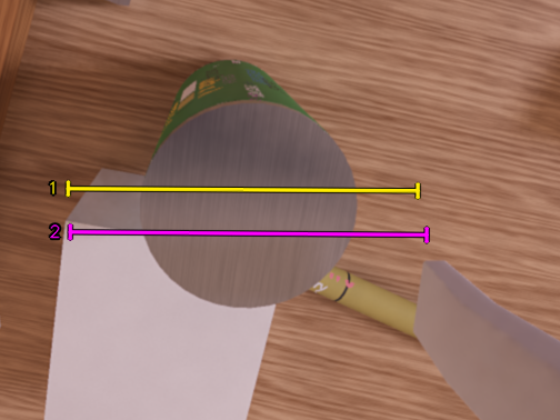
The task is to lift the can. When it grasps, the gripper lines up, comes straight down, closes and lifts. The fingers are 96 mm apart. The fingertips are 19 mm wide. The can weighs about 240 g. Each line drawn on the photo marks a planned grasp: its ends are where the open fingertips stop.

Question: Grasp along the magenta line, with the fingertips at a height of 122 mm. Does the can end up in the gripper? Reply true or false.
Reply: true
